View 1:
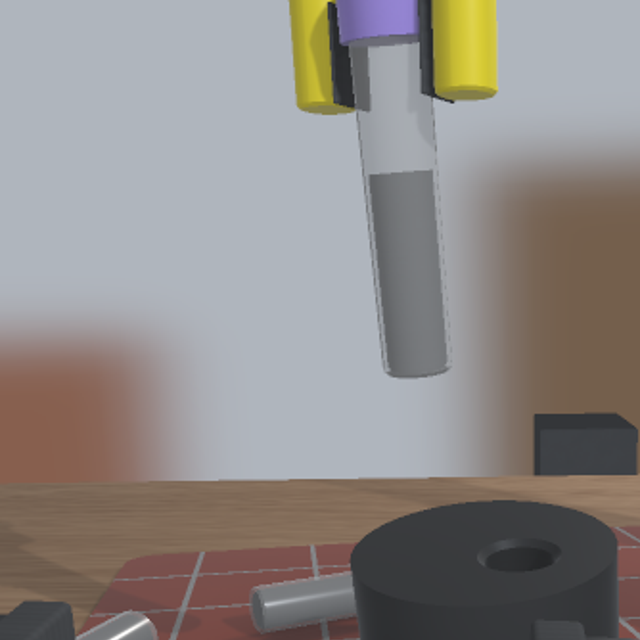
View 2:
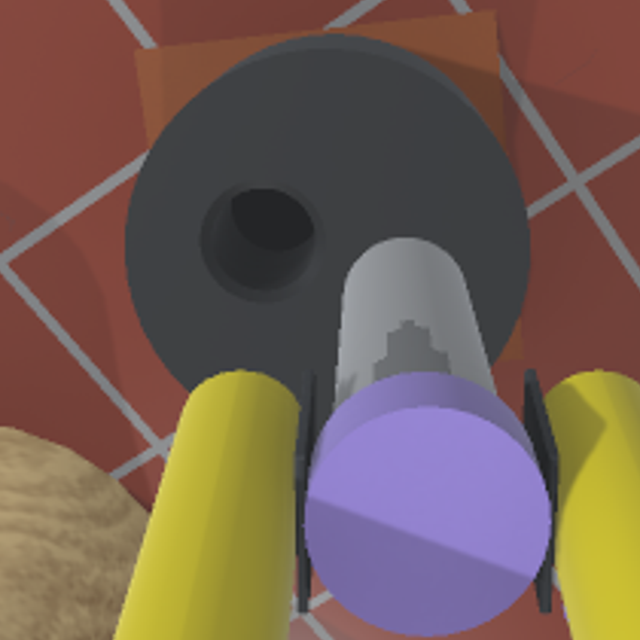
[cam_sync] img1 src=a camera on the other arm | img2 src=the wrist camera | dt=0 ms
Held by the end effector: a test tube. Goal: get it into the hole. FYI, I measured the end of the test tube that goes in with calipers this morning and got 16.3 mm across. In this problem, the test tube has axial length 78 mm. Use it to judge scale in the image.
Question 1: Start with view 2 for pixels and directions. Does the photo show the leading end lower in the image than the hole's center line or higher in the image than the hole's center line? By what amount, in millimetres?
Higher, 2 mm
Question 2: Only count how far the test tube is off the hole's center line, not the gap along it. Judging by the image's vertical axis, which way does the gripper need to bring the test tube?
Down
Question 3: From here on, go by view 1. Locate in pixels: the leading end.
(418, 371)
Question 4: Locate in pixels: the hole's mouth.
(519, 554)
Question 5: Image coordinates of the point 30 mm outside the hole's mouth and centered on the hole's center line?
(513, 435)
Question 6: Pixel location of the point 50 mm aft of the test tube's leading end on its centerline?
(397, 136)
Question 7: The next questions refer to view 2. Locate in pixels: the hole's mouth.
(263, 241)
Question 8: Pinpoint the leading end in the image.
(405, 296)
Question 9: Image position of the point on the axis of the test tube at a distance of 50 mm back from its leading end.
(416, 415)
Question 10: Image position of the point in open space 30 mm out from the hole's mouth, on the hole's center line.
(247, 282)
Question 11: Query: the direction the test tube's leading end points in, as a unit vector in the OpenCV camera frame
[0.00, -0.28, 0.96]
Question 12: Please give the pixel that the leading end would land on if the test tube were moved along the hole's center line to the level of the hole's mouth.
(398, 232)
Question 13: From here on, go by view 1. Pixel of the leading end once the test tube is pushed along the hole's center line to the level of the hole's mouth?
(434, 548)
